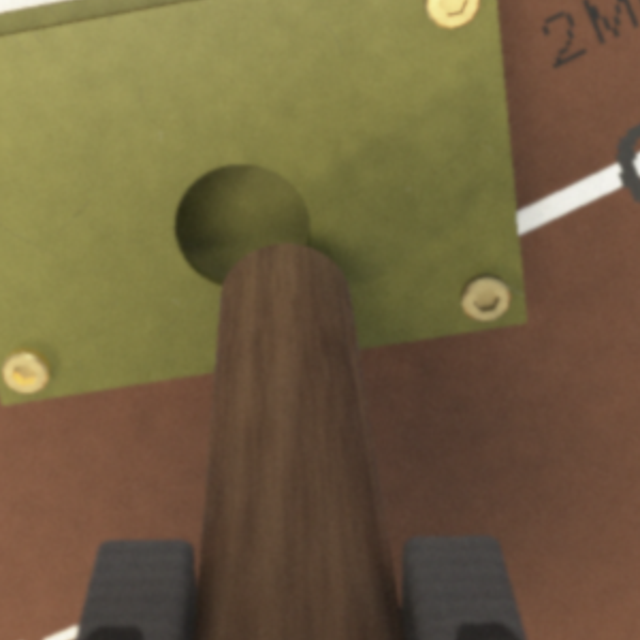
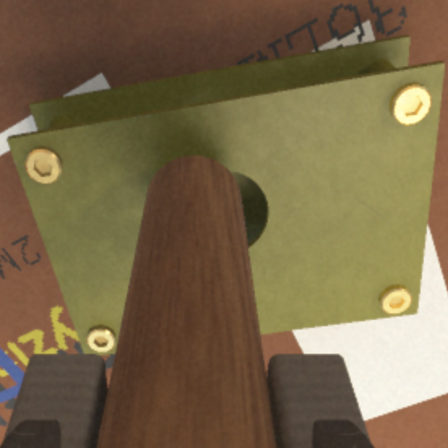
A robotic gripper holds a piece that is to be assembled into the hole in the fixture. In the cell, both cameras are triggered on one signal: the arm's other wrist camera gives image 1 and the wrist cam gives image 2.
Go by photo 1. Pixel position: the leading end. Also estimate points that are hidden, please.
(285,296)

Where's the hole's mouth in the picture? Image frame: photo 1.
(242,228)

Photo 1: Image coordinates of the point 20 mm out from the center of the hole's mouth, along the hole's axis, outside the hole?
(235,294)

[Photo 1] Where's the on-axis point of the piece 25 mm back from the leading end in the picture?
(289,408)

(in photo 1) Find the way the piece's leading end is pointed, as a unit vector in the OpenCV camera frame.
[-0.02, -0.45, 0.89]

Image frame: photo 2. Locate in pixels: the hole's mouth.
(221,215)

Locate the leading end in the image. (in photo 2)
(193,199)

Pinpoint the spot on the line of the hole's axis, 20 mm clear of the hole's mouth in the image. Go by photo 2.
(227,268)

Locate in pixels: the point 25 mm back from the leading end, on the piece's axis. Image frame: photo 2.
(191,266)

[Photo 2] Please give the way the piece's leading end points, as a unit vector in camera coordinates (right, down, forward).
[0.02, -0.61, 0.79]

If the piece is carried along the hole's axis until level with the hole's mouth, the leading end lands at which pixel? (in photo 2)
(193,183)

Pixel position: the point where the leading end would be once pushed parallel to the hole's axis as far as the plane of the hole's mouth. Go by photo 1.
(285,272)

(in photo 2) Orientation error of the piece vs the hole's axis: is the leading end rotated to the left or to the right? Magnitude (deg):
1 degree right

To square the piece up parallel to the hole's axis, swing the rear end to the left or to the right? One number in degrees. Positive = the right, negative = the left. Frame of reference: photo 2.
1

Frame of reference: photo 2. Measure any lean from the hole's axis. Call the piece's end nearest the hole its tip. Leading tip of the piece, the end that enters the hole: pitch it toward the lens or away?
Toward the lens

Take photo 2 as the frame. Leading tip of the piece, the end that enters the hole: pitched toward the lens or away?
Away

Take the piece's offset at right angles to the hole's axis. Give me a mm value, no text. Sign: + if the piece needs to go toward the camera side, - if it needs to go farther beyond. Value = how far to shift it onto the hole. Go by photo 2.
-7.2

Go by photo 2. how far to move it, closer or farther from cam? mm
farther, 7.2 mm

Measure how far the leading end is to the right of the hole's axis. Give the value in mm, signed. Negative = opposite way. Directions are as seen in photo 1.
6.2
